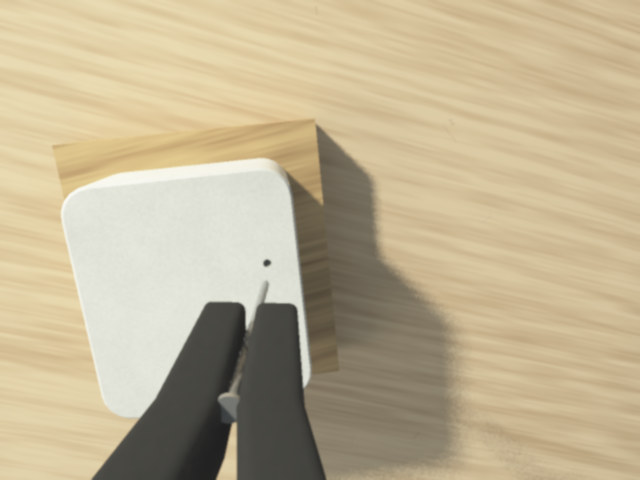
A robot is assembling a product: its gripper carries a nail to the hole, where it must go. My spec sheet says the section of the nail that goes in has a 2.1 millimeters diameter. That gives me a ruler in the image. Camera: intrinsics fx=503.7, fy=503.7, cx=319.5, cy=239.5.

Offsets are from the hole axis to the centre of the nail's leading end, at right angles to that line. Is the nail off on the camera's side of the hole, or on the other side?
the other side
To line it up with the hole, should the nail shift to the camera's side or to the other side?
the camera's side
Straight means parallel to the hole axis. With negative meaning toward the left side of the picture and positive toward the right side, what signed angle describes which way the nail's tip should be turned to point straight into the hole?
-5°
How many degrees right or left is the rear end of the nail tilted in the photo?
5° left.
